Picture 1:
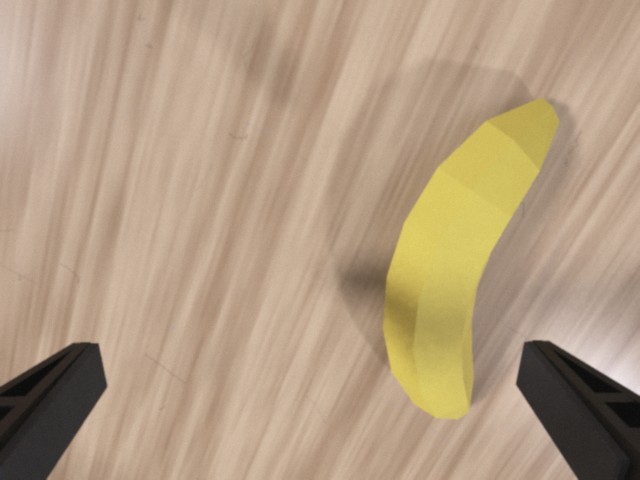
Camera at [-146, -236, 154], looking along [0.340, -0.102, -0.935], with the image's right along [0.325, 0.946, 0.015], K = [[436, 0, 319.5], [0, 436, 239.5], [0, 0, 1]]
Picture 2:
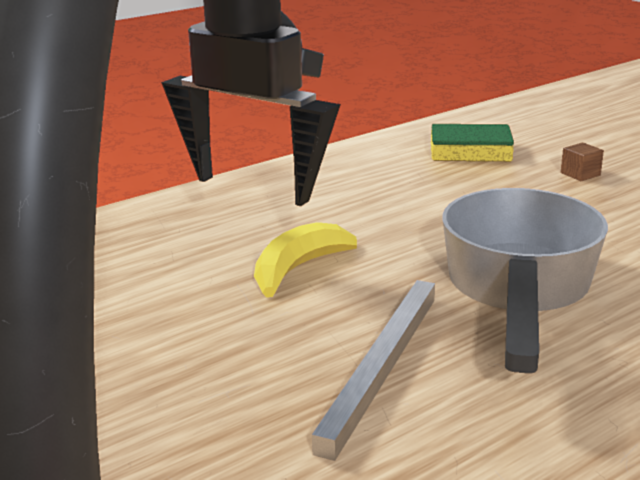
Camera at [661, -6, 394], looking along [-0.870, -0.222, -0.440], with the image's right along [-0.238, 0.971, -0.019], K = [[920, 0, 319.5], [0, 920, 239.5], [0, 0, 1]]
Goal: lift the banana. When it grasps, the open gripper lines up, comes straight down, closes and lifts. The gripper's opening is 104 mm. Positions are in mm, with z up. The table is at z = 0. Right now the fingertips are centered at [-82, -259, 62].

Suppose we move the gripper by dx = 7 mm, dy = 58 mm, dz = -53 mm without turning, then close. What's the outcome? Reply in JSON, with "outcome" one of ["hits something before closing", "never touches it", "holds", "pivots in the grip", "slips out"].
{"outcome": "holds"}

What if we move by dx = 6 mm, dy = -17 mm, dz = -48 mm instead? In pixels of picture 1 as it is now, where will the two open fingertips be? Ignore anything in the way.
[129, 308] and [416, 307]

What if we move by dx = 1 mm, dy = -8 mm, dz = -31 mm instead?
[124, 313] and [450, 312]

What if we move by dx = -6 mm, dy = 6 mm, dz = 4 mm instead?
[109, 348] and [549, 346]

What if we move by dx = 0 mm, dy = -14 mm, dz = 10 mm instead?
[28, 410] and [478, 407]

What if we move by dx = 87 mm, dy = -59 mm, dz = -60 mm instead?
[140, 468] and [366, 466]
